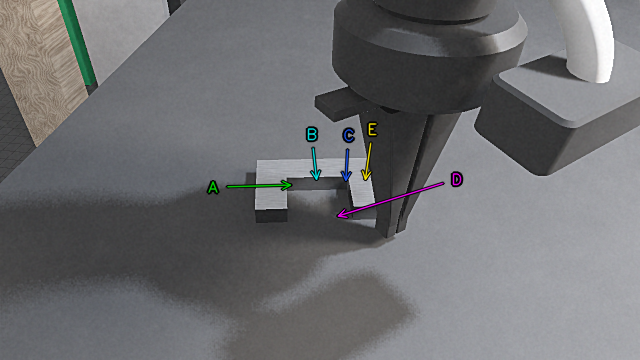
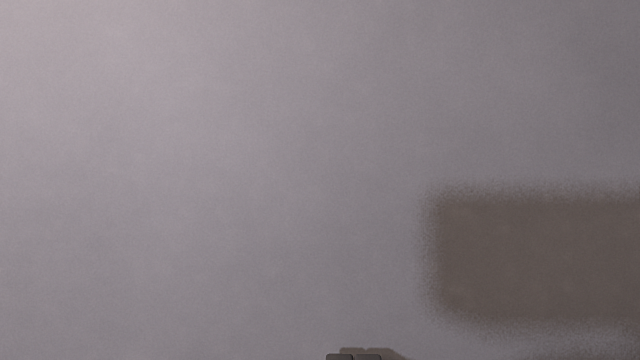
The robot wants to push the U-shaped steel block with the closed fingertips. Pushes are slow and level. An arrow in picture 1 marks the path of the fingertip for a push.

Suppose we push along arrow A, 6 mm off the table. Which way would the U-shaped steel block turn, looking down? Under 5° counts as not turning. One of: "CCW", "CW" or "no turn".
no turn
